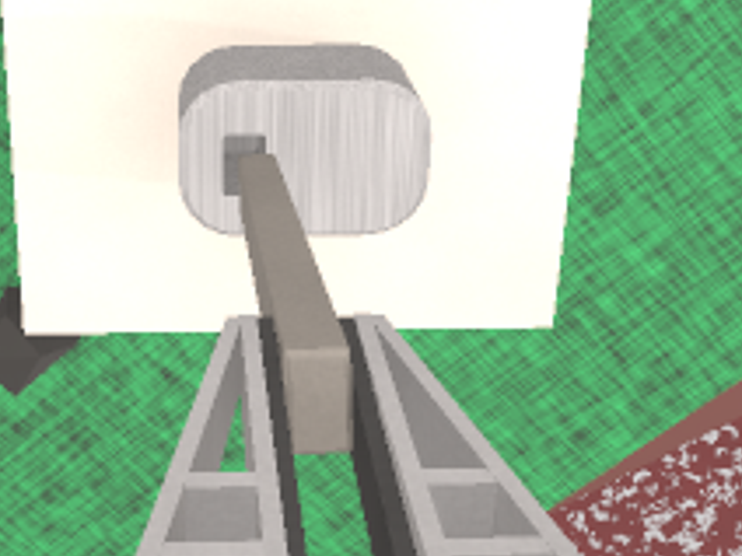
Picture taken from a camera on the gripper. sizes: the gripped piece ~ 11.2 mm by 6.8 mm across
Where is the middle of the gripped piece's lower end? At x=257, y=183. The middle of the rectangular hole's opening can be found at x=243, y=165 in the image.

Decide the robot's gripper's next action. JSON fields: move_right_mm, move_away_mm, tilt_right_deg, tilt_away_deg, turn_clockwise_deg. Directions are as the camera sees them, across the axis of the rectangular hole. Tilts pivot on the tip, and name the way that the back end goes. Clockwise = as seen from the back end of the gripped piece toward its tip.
{"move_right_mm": -2.0, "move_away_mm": -0.3, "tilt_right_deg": -2, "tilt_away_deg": 12, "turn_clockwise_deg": 2}

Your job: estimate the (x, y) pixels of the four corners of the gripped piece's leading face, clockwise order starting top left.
x=240, y=157, x=271, y=156, x=273, y=209, x=243, y=211

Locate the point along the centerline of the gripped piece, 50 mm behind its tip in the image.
x=282, y=273

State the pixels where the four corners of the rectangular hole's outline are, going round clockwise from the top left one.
x=221, y=134, x=266, y=134, x=265, y=195, x=221, y=196

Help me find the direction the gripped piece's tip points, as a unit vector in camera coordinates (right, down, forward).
[-0.01, -0.13, 0.99]

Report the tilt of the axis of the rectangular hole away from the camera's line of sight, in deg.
25 degrees

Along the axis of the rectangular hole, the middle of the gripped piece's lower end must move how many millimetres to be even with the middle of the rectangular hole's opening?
7.9 mm

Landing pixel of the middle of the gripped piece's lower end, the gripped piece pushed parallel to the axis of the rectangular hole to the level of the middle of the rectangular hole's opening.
x=254, y=165

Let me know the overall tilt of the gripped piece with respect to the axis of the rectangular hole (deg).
12 degrees
